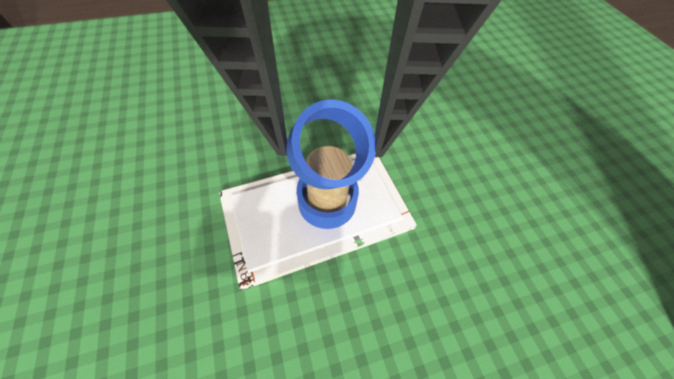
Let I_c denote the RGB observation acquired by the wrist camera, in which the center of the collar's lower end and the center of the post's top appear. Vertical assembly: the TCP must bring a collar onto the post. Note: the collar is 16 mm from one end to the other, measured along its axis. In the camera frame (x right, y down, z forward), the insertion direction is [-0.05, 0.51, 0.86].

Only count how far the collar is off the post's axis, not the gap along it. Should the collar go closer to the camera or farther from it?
Farther

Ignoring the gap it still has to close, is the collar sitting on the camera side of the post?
Yes

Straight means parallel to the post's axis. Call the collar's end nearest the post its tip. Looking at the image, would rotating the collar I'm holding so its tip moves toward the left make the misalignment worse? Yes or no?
Yes

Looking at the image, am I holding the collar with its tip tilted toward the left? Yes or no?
Yes

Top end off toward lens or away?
toward

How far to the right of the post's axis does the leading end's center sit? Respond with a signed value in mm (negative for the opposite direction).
-2

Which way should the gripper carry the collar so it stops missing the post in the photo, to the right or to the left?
It should carry it to the right.

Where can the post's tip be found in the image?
(328, 161)

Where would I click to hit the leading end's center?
(325, 150)

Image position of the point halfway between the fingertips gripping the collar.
(330, 150)

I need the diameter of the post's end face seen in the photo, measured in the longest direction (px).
39

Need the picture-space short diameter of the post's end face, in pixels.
31

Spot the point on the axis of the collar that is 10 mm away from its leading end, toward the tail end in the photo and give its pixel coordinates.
(331, 146)

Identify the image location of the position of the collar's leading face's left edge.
(286, 147)

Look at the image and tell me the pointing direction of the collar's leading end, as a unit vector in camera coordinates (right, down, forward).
[-0.31, 0.04, 0.95]

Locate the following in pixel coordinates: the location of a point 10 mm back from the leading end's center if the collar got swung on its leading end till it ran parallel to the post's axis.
(325, 136)

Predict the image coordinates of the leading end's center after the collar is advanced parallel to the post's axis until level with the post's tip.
(325, 164)
